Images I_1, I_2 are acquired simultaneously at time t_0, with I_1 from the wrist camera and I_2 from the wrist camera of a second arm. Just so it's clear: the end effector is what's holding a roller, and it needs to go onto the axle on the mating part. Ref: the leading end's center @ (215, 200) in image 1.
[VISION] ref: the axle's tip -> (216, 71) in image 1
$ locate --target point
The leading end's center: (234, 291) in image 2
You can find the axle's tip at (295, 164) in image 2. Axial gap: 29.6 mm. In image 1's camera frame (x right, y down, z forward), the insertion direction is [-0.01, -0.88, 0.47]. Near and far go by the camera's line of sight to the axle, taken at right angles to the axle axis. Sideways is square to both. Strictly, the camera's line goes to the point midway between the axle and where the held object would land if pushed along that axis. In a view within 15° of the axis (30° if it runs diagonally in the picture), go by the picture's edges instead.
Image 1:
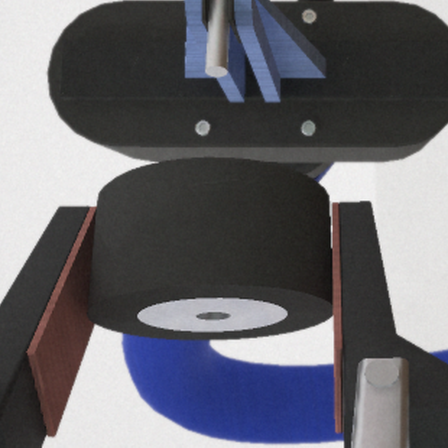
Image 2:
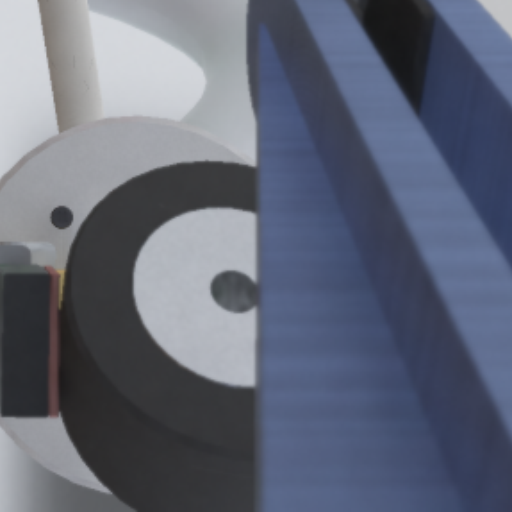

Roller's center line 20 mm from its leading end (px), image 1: (213, 308)
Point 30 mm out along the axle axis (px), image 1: (208, 209)
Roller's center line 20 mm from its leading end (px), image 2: (210, 374)
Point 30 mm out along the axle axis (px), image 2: (252, 318)
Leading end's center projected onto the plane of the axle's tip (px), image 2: (272, 139)
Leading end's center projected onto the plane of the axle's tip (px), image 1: (223, 63)
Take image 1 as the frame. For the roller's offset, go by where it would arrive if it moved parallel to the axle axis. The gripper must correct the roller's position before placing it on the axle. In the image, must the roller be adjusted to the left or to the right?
To the left
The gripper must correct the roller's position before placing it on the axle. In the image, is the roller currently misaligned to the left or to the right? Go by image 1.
To the right
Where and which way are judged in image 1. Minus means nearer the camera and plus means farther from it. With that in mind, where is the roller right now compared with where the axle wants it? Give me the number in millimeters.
-4 mm
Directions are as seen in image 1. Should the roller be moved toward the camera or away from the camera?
away from the camera
